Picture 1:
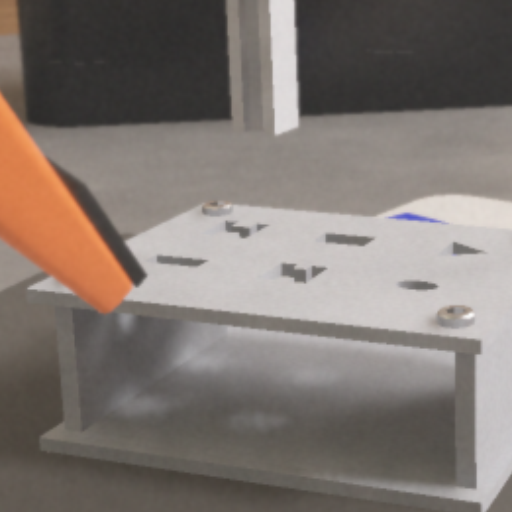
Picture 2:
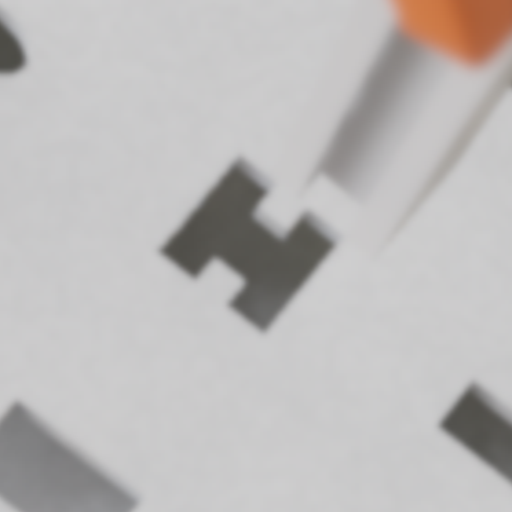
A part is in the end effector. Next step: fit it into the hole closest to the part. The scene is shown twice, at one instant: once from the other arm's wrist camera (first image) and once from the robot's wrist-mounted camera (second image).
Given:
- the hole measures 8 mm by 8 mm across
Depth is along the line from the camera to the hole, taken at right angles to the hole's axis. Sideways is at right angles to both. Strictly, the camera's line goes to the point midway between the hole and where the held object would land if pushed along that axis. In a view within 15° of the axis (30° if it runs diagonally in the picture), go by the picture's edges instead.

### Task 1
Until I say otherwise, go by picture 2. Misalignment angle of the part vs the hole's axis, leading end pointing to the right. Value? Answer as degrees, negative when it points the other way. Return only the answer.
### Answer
0

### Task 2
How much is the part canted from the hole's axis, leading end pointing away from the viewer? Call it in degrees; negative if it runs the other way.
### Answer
0

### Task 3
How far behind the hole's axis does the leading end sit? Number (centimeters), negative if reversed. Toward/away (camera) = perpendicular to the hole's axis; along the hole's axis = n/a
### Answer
0.0

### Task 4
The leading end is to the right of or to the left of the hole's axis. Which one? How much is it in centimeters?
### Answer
Right, 0.3 cm

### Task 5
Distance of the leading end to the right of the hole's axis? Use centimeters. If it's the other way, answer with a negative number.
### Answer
0.3
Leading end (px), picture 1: [265, 129]
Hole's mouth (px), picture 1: [293, 272]
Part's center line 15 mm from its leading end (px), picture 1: [261, 28]
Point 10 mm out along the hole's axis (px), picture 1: [290, 209]
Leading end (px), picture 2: [363, 171]
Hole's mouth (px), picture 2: [251, 244]
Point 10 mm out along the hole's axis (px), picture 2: [275, 197]
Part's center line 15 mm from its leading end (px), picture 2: [416, 82]
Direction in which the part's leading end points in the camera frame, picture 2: [-0.32, 0.21, 0.92]
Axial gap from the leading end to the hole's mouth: 2.2 cm
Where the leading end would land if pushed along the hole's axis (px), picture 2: [300, 277]
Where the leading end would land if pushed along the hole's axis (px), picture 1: [271, 271]
